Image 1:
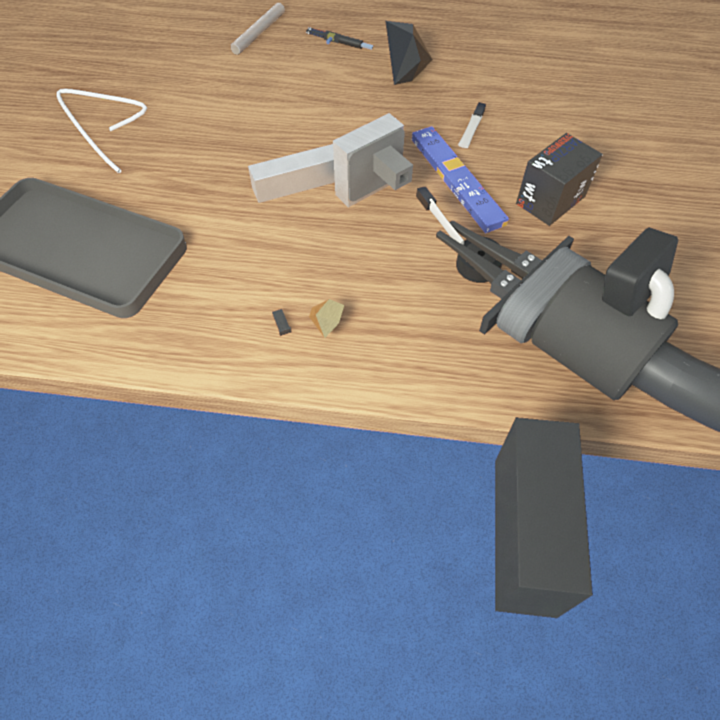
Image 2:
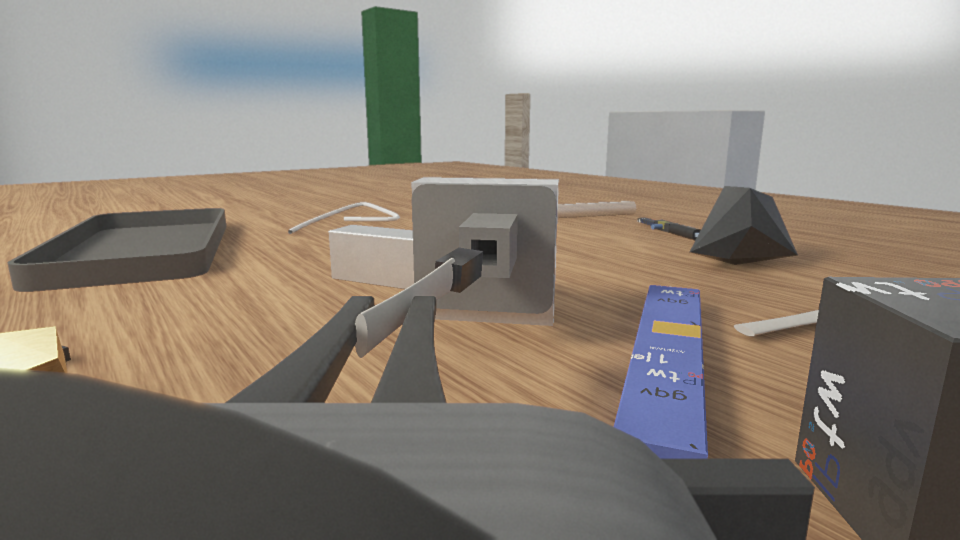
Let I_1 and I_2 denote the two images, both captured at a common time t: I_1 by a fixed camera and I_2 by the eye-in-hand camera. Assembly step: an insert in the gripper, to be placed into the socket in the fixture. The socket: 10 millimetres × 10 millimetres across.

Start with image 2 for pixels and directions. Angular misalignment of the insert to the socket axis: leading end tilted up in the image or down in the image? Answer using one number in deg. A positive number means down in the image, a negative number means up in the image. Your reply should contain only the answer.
0
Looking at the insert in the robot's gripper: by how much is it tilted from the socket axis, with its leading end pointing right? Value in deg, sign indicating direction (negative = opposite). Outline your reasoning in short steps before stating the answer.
Leading end at (471, 260)
50 mm back along its center line: (404, 306)
If it were straight, that would be at (438, 308)
The difference has a component of 35.6 px left
At about 3.78 px/mm, that's 35.6 / 3.78 = 9.4 mm
Its rear end leans asin(9.4 / 50) = 11° that way, so its leading end points right
Answer: 11
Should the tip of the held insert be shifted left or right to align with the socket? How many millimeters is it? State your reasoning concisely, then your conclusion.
Leading end at (471, 260), socket at (484, 252)
Gap along the axis ≈ 23.2 mm
Pushed straight in, it lands at (482, 245)
Its miss has a component of 2.0 px left
Scale that way ≈ 2.59 px/mm
Offset = 2.0 / 2.59 = 0.8 mm
Answer: 0.8 mm right
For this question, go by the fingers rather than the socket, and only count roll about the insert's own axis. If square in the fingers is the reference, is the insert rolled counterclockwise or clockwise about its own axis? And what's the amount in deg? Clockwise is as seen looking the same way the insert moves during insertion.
4° clockwise
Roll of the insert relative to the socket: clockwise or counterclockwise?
clockwise
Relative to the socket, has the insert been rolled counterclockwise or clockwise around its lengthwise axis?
clockwise
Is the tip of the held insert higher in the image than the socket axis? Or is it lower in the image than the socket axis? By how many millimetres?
2.6 mm higher
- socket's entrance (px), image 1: (404, 177)
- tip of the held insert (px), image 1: (420, 190)
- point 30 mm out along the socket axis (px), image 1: (425, 196)
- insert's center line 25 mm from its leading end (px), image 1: (434, 208)
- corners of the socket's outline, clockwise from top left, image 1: (400, 175), (408, 171), (407, 179), (399, 184)
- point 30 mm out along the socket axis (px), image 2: (470, 273)
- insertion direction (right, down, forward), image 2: [0.16, -0.24, 0.96]
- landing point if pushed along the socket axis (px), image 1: (403, 175)
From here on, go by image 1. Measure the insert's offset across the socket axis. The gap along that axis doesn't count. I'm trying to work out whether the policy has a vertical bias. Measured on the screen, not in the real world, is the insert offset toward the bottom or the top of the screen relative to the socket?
Top
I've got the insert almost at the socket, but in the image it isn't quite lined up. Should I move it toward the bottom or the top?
bottom
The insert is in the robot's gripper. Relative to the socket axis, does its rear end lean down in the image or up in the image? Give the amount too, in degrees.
9° down
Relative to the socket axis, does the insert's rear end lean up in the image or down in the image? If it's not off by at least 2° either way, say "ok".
down
